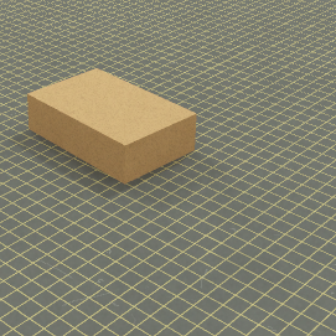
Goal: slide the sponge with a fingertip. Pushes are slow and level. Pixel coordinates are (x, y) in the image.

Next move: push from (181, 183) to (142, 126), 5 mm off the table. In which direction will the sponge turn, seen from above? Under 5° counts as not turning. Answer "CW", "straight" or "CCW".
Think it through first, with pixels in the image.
In the image, it goes mostly up.
The center of mass is at (109, 121). Projected to the push's height, it's at (109, 132).
The push's line passes right of the center of mass.
Pushing up, right of the center of mass, turns it counterclockwise.
Answer: CCW
